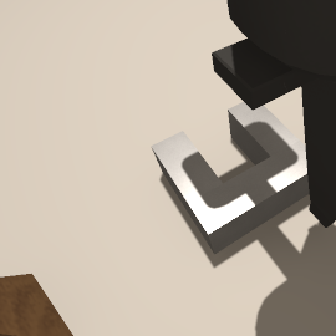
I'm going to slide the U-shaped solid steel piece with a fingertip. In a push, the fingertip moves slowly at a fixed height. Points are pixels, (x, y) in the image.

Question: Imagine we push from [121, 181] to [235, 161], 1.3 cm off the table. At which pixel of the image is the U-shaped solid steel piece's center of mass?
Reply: [240, 173]

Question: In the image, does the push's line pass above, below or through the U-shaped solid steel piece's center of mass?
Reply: Above it

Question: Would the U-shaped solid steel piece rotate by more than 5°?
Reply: Yes
